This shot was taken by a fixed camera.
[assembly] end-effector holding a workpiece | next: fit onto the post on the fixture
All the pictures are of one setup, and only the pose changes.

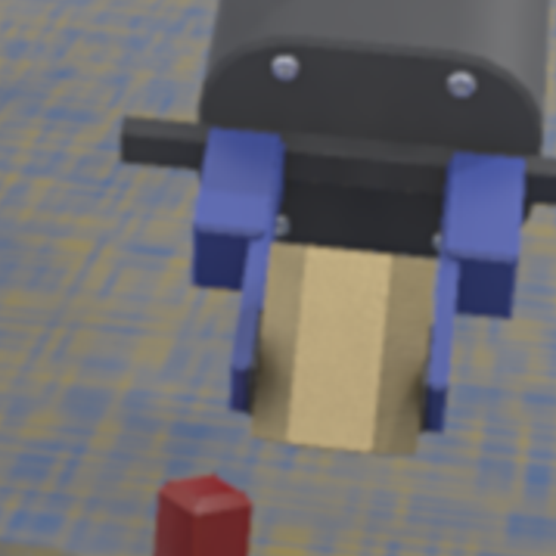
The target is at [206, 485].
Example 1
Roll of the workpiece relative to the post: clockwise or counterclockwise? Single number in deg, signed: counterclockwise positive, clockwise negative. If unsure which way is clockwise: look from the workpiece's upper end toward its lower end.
+20
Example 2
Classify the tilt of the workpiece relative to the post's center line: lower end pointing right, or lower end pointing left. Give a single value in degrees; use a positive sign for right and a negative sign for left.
-1
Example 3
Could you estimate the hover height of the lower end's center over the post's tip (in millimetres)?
4.1 mm

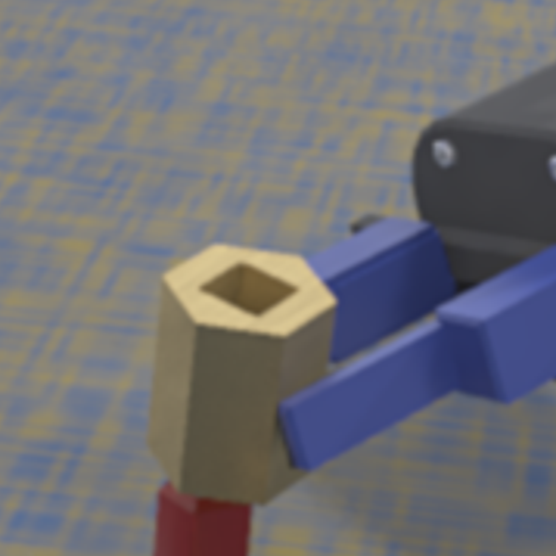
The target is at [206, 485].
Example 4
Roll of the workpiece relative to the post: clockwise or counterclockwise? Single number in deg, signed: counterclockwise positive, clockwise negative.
+21
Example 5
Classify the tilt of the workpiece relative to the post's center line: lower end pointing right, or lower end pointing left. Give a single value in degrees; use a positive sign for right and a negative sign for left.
-1
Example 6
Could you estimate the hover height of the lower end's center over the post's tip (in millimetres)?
5.6 mm

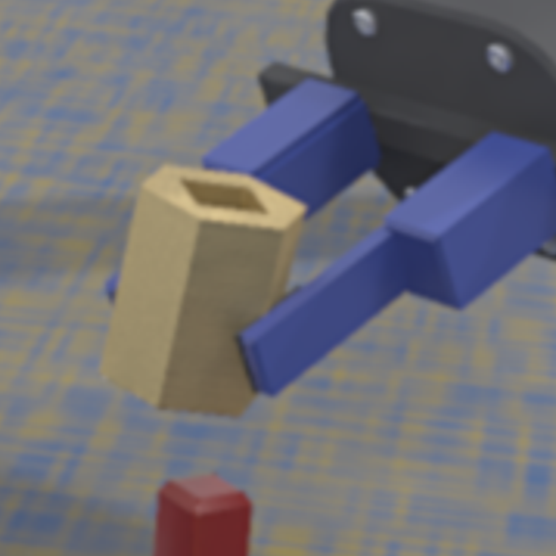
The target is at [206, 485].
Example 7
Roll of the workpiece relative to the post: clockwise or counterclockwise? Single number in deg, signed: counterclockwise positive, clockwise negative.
-18
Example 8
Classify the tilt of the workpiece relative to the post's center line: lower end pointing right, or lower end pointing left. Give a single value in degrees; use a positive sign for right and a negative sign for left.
-8
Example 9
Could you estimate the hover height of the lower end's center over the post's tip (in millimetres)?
19.6 mm

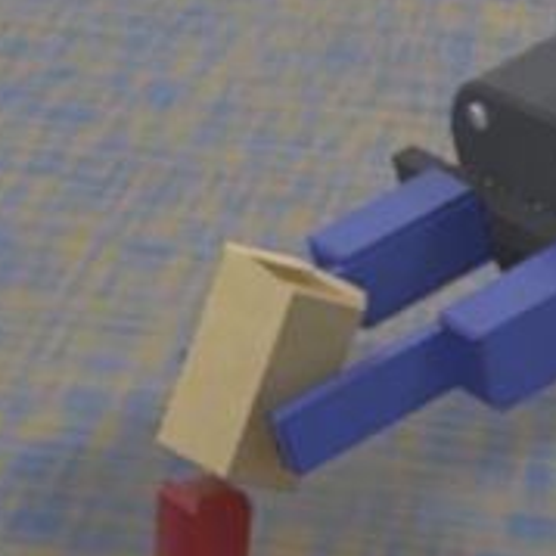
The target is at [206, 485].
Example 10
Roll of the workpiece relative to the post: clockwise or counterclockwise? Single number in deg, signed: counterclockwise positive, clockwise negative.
-7
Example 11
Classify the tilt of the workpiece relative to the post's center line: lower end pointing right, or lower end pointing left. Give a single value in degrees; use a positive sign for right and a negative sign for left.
-15
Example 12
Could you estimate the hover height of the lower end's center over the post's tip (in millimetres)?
4.5 mm
